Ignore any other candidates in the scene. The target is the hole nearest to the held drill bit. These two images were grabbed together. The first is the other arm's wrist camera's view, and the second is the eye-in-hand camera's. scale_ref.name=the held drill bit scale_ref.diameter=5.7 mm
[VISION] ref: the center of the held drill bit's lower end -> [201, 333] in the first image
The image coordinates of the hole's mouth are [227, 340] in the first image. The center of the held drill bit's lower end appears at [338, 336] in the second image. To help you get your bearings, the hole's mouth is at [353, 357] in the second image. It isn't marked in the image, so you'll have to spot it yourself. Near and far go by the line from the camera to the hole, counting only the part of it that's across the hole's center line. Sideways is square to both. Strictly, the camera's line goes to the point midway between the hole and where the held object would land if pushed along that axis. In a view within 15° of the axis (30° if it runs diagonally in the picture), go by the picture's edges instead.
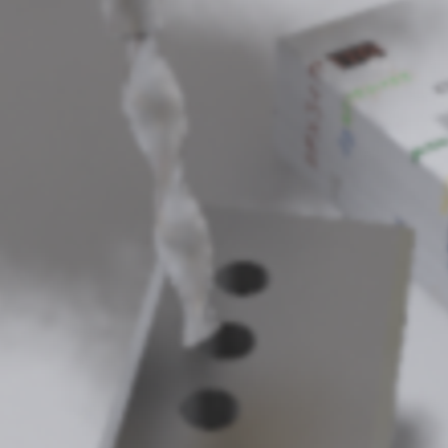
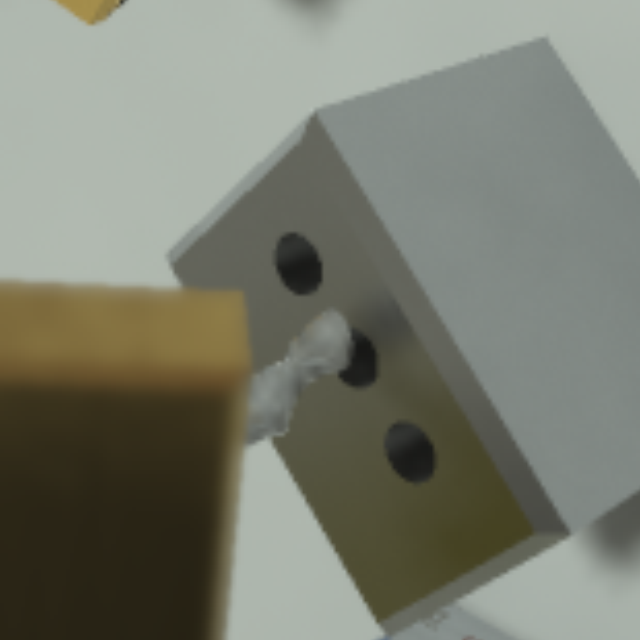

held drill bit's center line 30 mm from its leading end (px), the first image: [143, 57]
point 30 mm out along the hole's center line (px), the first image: [225, 102]
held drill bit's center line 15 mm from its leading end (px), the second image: [271, 401]
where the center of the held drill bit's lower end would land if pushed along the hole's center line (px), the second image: [356, 328]
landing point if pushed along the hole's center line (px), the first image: [201, 351]
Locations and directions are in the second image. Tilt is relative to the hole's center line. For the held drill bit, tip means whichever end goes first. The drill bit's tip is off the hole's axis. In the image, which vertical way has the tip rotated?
Up
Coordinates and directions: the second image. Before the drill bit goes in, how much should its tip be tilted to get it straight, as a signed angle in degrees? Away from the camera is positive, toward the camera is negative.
-15°
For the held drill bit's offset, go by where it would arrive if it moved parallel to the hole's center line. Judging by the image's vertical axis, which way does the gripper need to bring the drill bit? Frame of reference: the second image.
Down
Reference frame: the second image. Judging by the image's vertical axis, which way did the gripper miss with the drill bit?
Up
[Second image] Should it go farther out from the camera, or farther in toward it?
Farther out from the camera, 2 mm.
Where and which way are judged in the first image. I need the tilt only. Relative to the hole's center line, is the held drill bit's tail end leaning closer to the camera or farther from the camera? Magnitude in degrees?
farther, 16°
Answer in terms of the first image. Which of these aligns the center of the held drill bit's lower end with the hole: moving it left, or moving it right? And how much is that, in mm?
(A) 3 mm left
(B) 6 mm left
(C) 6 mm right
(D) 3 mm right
D
